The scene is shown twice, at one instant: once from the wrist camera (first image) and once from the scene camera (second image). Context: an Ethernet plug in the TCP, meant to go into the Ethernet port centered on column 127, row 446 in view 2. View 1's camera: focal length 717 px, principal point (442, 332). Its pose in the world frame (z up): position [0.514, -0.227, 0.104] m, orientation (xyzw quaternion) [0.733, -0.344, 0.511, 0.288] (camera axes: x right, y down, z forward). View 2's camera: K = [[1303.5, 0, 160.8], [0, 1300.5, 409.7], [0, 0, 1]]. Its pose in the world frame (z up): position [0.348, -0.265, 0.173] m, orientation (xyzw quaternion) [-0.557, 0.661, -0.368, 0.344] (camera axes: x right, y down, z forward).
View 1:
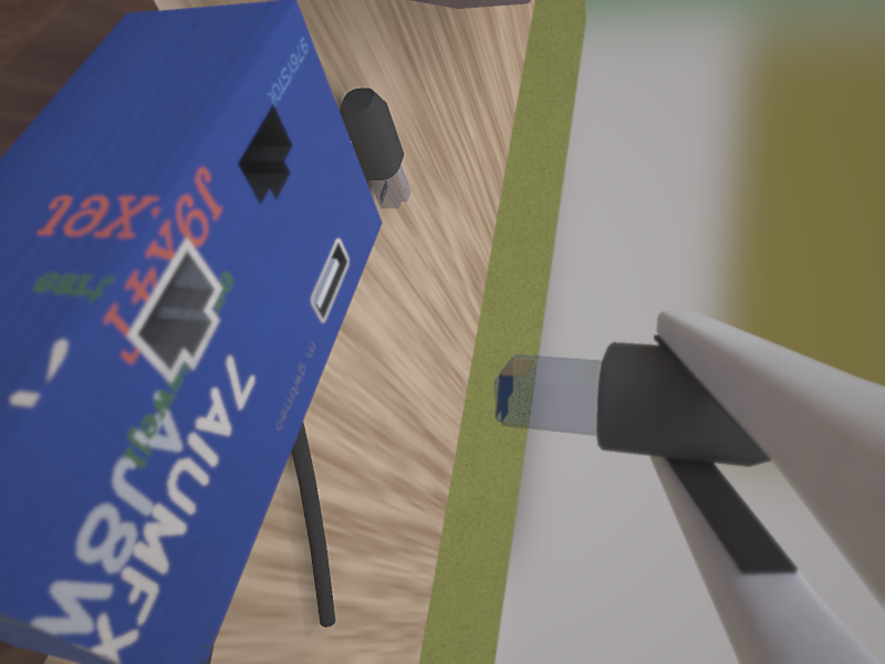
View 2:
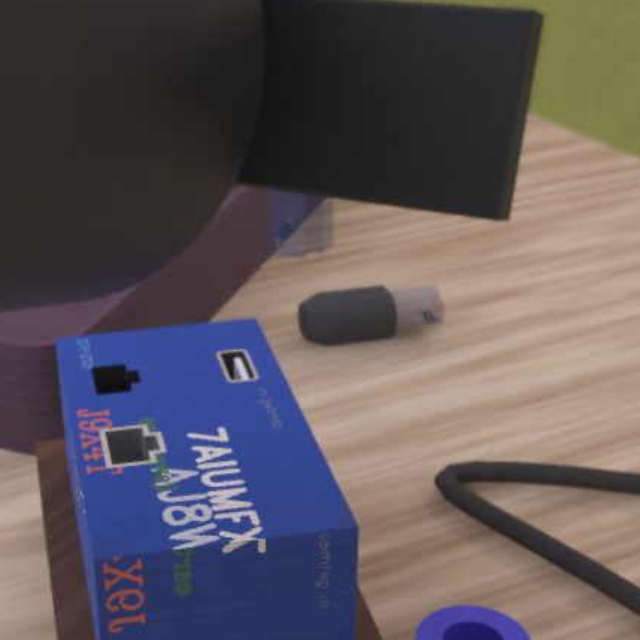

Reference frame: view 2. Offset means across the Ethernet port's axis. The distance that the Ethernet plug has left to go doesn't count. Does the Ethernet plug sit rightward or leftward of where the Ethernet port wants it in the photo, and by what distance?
Rightward, 33 mm
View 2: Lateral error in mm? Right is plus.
33 mm
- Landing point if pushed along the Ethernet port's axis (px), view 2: (299, 383)
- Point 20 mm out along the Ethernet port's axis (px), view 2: (120, 349)
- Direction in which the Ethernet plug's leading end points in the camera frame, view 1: [-0.94, -0.06, 0.33]
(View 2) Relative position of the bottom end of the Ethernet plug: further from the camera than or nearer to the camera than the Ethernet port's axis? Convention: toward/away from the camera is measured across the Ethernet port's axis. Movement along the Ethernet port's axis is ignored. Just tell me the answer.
Further
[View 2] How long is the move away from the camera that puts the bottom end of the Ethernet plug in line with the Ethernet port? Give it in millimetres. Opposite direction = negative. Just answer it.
-22
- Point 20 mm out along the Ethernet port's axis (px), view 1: (337, 321)
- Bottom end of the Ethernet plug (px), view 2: (301, 245)
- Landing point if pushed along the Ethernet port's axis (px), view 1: (331, 369)
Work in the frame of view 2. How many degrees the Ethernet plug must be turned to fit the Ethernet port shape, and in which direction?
36.7° counterclockwise
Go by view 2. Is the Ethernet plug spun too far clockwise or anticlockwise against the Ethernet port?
clockwise
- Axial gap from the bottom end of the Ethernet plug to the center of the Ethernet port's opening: 29 mm
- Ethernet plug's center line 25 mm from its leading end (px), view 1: (676, 401)
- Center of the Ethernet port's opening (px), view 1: (178, 310)
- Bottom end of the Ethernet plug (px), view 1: (504, 386)
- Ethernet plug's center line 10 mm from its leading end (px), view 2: (300, 195)
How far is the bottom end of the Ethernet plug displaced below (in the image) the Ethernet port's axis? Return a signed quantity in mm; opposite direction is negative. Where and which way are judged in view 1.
6
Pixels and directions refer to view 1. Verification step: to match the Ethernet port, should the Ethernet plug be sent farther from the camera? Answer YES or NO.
NO
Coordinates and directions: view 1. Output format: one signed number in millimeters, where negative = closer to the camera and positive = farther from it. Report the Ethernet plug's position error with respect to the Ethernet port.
39
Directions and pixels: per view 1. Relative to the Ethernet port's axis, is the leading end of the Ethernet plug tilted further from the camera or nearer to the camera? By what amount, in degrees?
Further, 1.1°
